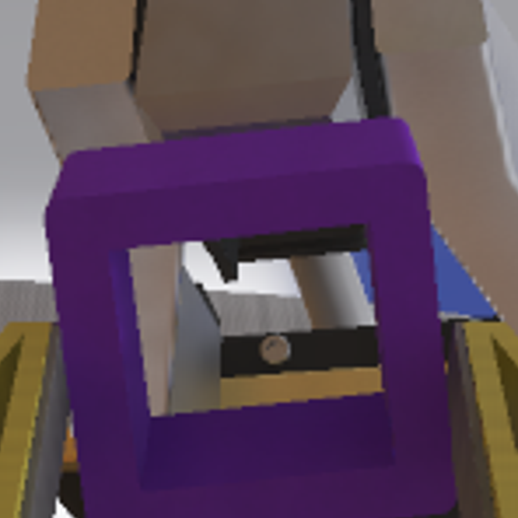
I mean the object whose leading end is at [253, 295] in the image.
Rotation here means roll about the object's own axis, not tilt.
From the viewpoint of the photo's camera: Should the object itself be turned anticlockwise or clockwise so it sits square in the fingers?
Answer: Clockwise
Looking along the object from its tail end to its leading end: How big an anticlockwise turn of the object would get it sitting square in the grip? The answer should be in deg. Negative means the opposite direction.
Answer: -6.3
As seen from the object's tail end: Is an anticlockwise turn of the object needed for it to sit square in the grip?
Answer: No
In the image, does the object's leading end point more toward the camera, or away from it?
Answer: Away
